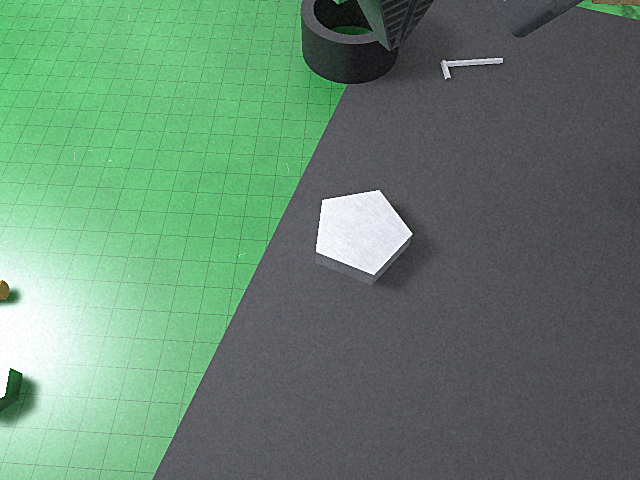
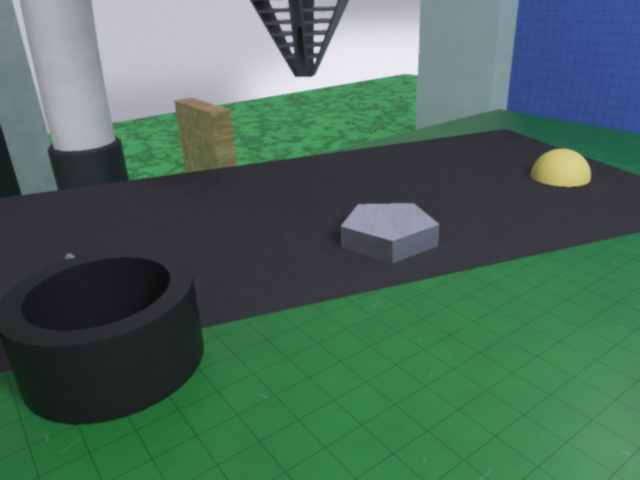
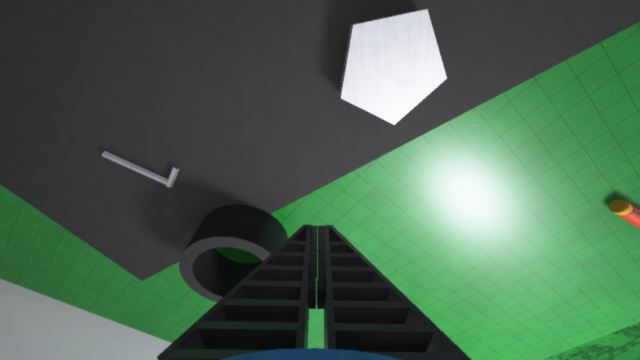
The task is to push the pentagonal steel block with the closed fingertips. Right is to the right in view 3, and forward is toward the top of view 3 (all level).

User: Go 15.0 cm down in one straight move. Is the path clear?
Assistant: No.
